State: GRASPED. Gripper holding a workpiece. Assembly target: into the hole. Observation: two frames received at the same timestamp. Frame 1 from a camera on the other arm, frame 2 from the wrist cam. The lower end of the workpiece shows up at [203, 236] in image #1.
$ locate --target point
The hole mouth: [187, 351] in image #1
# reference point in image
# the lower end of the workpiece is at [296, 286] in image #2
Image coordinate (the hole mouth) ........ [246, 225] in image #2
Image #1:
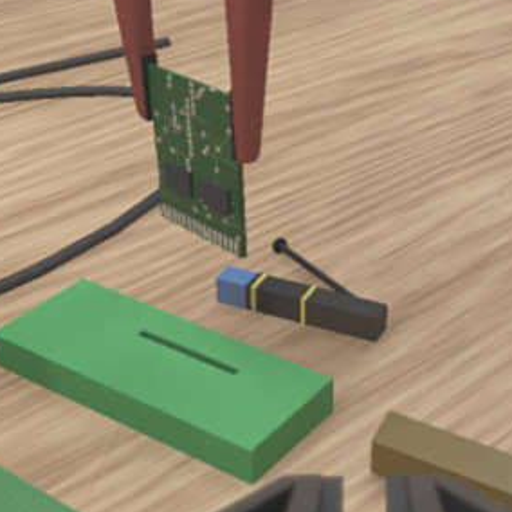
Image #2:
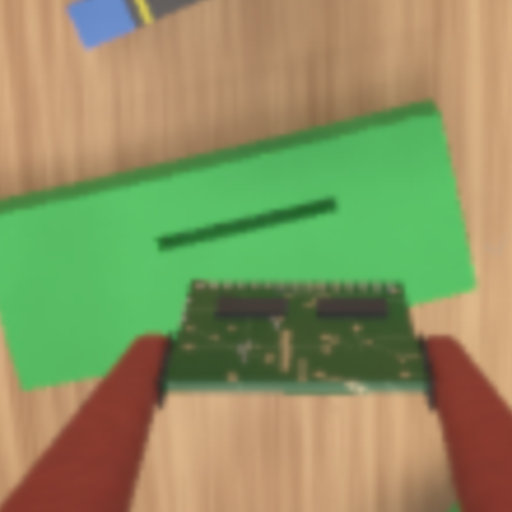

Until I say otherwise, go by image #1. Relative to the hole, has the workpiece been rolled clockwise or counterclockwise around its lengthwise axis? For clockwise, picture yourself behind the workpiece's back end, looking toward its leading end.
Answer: Clockwise
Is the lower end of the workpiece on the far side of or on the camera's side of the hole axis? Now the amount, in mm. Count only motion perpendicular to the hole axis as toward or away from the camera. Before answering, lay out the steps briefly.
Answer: Image #1: leading end at [203, 236], hole at [187, 351]
Image #2: leading end at [296, 286], hole at [246, 225]
Let g be the gap along the axis, d the offset away from image #1's camera, and s the offset to the right in image #1
s ≈ 5.8 mm
In image #1 it looks 27.1 mm out along the axis: 0.82 g + 0.57 d - 0.01 s = 27.1
In image #2 it looks 7.2 mm across the axis (right is positive): -0.8 d + 0.6 s = 7.2
Solving: g = 36.4 mm, d = -4.6 mm
So: Camera's side, 4.6 mm
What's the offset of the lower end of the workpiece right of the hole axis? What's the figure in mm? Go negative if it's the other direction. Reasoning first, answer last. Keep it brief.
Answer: Leading end at [203, 236], hole at [187, 351]
Gap along the axis ≈ 36.2 mm
Pushed straight in, it lands at [211, 359]
Its miss has a component of 22.6 px right
Scale that way ≈ 3.87 px/mm
Offset = 22.6 / 3.87 = 5.8 mm
So: 5.8
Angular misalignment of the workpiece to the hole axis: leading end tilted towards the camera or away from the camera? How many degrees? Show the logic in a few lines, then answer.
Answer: If it were straight, the workpiece would be seen about 61° from end-on
It's seen about 64° from end-on
Its back end leans 64 - 61 = 3° away from the camera, so its leading end points towards the camera
So: Towards, 3°
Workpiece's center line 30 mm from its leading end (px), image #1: [194, 115]
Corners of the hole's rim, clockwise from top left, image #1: [137, 333], [143, 329], [240, 369], [234, 374]
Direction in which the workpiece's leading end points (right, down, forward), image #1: [-0.01, 0.84, 0.54]
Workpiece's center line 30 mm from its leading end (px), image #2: [296, 363]
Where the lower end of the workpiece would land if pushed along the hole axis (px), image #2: [286, 213]
